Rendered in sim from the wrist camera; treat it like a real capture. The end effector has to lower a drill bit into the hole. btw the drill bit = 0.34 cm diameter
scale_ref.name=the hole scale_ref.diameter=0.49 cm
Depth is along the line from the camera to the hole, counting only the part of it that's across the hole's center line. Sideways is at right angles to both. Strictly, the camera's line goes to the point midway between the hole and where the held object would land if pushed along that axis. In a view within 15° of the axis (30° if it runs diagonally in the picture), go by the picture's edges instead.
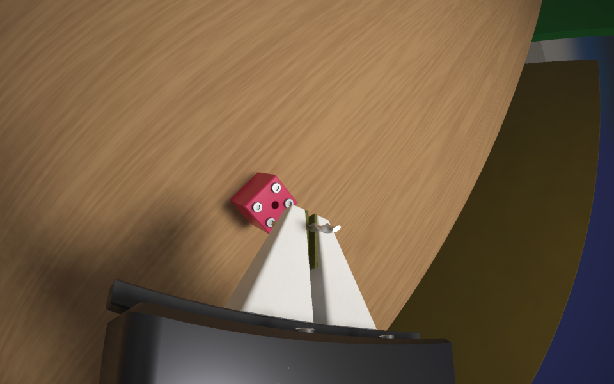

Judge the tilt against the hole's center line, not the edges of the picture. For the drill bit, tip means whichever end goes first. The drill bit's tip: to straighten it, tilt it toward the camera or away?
Toward, by 7.2°.
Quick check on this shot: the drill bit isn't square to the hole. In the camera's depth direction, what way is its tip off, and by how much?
Away from the camera, 7.2°
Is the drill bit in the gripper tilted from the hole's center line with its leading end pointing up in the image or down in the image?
Down
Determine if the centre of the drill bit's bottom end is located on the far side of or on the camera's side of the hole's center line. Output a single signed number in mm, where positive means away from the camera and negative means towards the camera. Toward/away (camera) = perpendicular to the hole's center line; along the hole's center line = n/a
-19
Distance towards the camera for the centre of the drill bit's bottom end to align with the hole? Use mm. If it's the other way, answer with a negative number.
-19
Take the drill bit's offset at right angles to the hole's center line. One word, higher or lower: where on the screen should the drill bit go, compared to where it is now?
higher
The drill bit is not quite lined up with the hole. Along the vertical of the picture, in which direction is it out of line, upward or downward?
Downward
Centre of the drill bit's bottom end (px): (274, 224)
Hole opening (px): (275, 205)
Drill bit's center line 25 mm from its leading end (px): (299, 226)
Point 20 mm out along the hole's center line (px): (291, 210)
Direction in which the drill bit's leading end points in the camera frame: [-0.48, 0.06, 0.87]
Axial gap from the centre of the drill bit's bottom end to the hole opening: 42 mm
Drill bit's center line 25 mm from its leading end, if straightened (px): (303, 237)
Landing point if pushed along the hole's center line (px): (243, 209)
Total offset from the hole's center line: 21 mm
